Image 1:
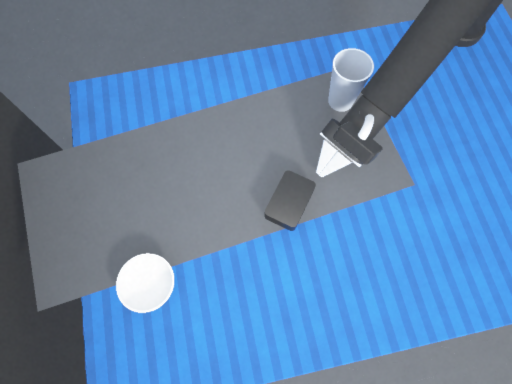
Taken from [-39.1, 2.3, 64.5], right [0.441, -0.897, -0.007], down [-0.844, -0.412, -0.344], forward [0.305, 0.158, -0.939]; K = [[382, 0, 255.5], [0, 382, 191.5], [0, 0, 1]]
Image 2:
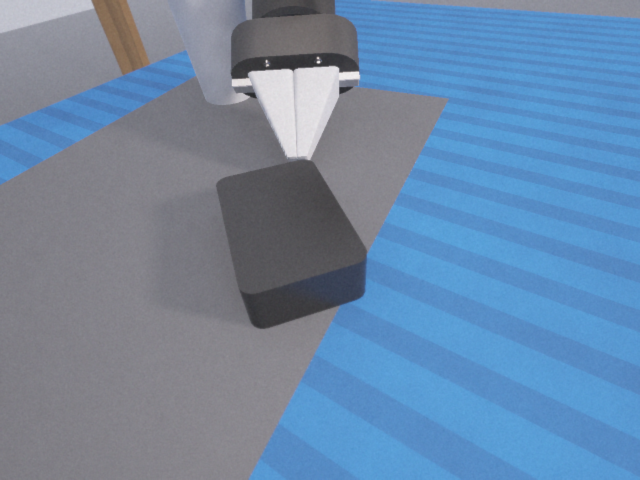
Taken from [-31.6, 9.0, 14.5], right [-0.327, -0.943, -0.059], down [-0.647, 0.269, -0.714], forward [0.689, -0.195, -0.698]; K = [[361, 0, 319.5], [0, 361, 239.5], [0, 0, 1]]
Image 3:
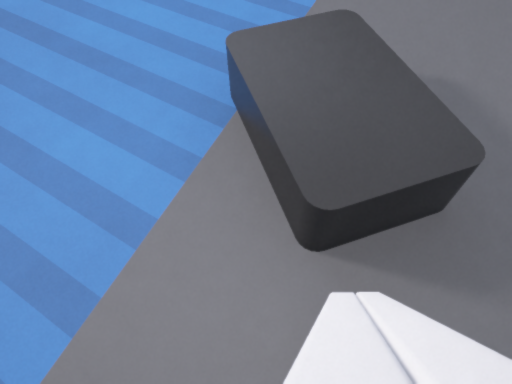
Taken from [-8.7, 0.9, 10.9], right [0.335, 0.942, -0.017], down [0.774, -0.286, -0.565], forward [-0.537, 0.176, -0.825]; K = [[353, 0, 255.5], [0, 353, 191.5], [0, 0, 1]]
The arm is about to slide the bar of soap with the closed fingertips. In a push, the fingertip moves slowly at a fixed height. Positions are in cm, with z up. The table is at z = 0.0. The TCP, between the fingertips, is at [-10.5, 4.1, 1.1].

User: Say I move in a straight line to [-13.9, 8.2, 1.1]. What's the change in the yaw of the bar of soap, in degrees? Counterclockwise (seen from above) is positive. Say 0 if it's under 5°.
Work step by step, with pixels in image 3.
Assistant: The push goes from [352, 312] to [410, 174].
In image 3, it goes mostly up.
The center of mass is at [331, 115].
The push's line passes right of the center of mass.
Pushing up, right of the center of mass, turns it counterclockwise.
Answer: 16
